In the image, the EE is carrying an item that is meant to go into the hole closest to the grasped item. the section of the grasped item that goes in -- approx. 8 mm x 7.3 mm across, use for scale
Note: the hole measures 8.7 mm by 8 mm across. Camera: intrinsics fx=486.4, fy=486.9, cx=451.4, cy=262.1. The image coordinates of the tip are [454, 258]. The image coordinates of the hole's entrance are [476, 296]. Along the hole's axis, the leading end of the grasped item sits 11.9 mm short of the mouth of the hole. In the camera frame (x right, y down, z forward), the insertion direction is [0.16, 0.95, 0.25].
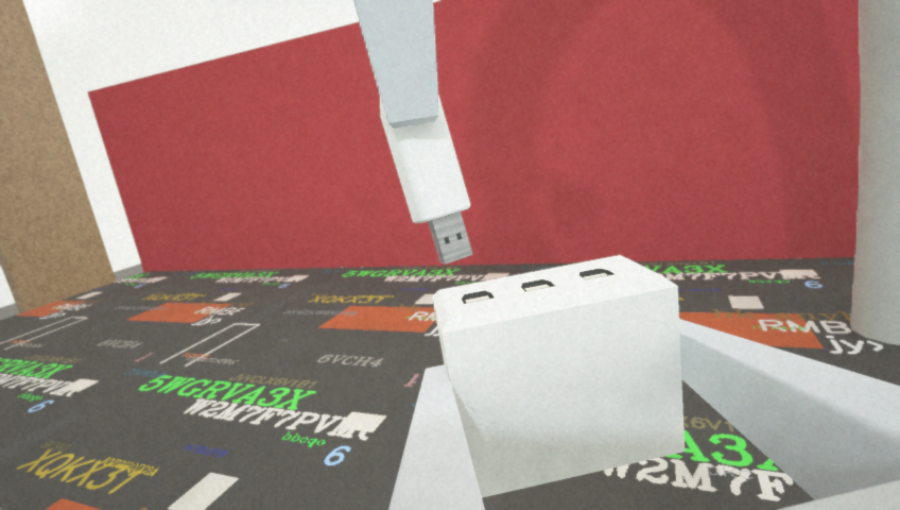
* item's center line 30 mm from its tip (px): [421, 149]
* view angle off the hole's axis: 71°
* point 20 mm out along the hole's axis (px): [465, 226]
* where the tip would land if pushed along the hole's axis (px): [461, 300]
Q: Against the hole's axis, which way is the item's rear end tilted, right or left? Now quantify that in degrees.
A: left, 7°
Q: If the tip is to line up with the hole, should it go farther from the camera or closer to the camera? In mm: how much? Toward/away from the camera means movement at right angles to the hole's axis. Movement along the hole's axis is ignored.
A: farther, 1 mm
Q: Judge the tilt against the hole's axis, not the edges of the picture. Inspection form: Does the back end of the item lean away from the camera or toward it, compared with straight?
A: The back end leans 7° away from the camera.
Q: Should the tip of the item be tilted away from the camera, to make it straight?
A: Yes
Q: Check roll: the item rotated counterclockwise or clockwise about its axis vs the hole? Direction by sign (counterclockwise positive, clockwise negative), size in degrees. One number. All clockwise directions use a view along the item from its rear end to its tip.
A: 14
